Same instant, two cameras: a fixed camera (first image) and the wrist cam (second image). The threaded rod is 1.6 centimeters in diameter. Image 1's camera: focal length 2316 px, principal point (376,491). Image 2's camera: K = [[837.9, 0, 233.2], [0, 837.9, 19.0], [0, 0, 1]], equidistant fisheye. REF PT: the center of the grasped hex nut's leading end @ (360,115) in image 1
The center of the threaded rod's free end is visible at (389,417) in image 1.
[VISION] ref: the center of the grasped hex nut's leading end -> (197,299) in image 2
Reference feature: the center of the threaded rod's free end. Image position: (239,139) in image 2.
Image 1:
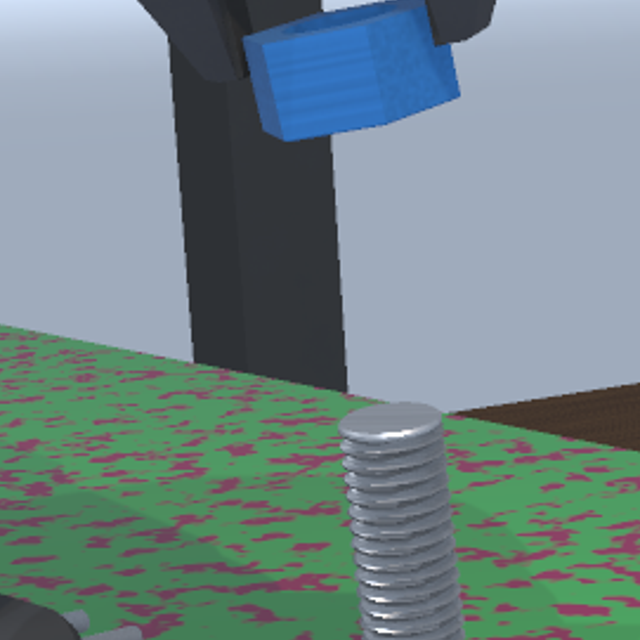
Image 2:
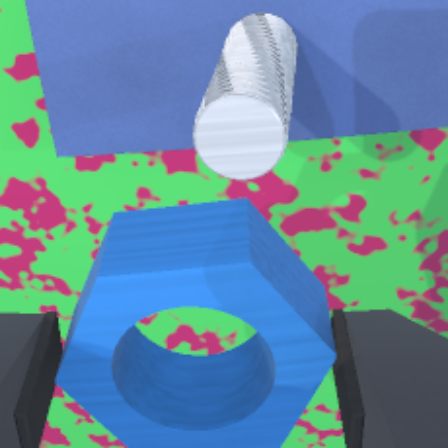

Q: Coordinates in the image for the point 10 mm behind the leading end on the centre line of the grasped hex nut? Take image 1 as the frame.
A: (345,44)
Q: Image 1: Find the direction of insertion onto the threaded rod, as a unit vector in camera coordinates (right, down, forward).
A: [0.11, 0.93, 0.34]
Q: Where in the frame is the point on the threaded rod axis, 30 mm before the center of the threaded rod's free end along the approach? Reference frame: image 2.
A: (216,231)
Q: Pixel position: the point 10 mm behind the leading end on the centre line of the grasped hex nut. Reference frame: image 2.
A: (194,351)
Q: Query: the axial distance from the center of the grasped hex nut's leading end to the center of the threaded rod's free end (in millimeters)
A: 44.7
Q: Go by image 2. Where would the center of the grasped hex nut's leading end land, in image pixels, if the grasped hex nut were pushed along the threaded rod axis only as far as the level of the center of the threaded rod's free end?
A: (237,144)
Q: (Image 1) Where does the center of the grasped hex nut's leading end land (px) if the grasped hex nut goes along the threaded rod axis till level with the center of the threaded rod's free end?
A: (394,415)
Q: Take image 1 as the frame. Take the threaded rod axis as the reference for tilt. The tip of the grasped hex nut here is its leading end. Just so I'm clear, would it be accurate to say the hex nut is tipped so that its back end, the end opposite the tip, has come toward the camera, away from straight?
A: No
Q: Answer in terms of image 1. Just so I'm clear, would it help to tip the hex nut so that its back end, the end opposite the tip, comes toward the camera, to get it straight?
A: Yes
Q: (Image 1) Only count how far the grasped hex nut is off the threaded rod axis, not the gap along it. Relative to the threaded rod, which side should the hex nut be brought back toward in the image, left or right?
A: Left
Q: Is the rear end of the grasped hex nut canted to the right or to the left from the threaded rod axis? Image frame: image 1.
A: left
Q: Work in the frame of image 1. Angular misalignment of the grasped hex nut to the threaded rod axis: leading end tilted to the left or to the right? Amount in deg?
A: 6° right
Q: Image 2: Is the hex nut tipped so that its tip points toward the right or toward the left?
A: Its tip points toward the left.
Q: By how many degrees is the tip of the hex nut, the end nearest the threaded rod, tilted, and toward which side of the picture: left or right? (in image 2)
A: 6° to the left
